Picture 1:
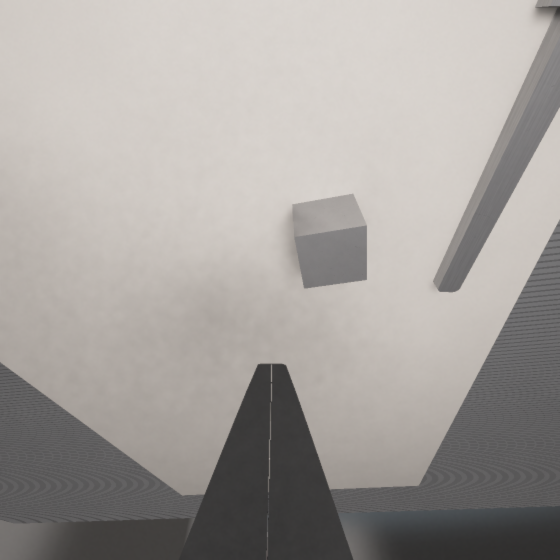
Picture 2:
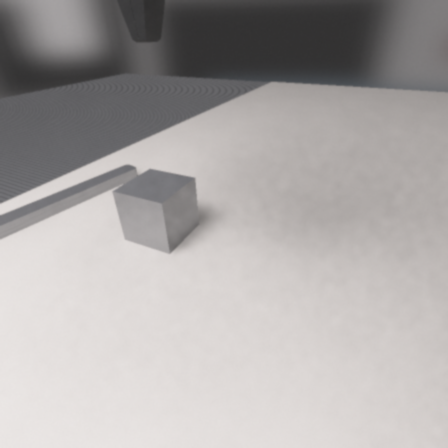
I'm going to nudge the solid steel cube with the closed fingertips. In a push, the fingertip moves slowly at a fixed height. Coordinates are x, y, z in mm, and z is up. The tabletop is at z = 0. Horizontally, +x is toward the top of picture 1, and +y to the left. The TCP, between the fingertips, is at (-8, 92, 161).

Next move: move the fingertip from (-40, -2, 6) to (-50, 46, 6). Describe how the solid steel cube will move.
It slides, and turns clockwise by about 45° (seen from above).
